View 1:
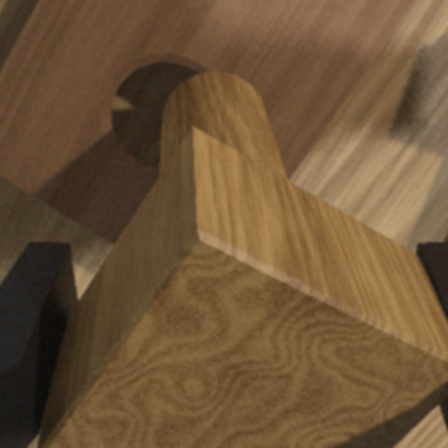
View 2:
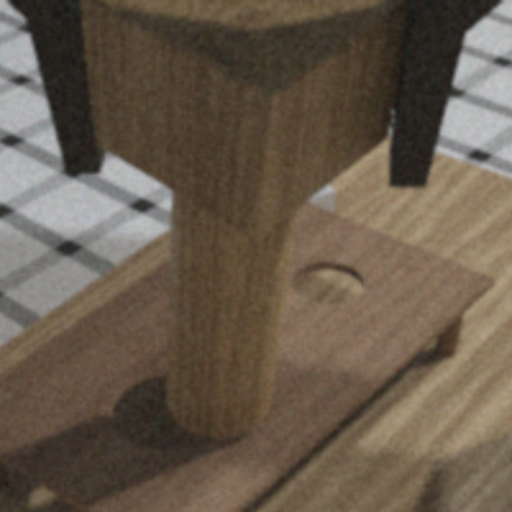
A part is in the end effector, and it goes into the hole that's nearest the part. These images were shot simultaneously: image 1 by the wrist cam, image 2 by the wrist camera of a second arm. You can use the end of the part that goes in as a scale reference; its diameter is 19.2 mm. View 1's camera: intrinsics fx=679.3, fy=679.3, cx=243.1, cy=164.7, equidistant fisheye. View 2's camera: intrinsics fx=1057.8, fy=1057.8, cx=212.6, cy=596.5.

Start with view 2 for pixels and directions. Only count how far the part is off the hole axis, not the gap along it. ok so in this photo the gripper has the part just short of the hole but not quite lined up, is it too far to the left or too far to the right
too far to the right
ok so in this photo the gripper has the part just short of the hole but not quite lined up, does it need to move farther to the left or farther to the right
farther to the left
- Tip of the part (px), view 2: (218, 398)
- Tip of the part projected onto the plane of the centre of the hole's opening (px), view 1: (214, 117)
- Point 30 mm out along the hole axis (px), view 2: (158, 268)
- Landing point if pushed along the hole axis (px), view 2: (218, 409)
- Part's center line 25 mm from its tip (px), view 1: (221, 181)
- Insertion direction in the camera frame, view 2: [0.02, 0.63, 0.77]
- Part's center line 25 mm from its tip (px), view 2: (226, 295)
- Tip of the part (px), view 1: (214, 120)
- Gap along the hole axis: 3 mm
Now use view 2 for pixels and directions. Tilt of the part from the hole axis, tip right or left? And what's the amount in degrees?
4° left
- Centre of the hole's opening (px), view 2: (167, 407)
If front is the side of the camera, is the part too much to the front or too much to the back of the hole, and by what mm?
Too much to the front, 1 mm.
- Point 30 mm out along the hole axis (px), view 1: (142, 170)
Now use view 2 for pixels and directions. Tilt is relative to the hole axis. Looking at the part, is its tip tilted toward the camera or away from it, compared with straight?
away
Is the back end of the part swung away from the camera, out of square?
No
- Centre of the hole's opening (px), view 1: (164, 118)
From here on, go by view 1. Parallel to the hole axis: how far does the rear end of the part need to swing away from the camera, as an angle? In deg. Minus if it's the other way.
-5
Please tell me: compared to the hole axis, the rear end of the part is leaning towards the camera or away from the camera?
Away
